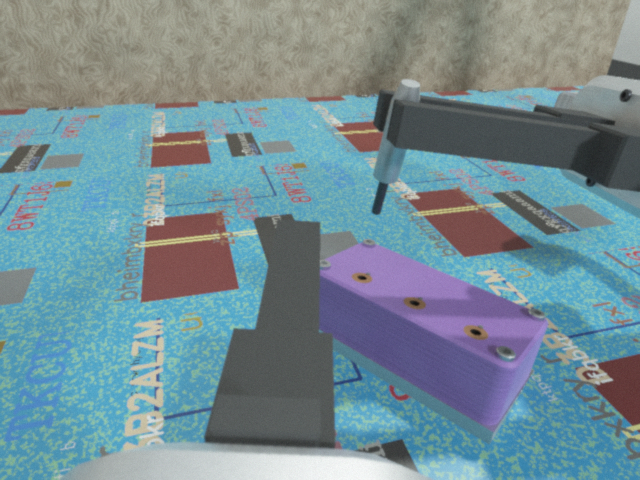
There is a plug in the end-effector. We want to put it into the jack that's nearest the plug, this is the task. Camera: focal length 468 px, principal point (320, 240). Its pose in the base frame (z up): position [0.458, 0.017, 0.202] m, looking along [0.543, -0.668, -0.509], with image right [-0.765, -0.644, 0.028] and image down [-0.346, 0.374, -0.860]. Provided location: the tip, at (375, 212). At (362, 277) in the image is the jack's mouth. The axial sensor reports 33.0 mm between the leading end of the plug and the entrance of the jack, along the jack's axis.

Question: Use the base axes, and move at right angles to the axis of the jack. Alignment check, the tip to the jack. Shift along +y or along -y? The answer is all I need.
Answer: -y
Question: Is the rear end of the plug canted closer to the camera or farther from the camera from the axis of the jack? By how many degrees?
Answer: closer, 16 degrees
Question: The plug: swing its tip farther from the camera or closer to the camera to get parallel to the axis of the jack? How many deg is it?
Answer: closer, 16 degrees
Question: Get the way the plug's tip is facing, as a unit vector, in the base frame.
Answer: [0.20, -0.07, -0.98]
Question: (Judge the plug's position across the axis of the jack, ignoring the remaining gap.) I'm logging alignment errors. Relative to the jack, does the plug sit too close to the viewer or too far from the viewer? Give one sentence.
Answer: It sits too close to the viewer.
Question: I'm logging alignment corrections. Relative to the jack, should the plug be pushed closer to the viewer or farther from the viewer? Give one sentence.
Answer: It should be pushed farther from the viewer.
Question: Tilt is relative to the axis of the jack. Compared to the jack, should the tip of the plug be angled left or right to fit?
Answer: Right.
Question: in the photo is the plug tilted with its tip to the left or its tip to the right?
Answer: left
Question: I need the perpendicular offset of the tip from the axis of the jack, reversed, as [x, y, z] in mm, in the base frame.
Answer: [2.8, -2.6, -0.3]
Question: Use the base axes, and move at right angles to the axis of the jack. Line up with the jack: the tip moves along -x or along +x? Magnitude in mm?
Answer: +x, 3 mm
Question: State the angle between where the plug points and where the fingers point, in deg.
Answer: 92 degrees
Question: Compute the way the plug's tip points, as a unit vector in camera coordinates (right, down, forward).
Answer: [-0.13, 0.74, 0.65]
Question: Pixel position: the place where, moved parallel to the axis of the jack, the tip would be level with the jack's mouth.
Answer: (363, 282)
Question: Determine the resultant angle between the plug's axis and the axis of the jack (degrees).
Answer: 16 degrees
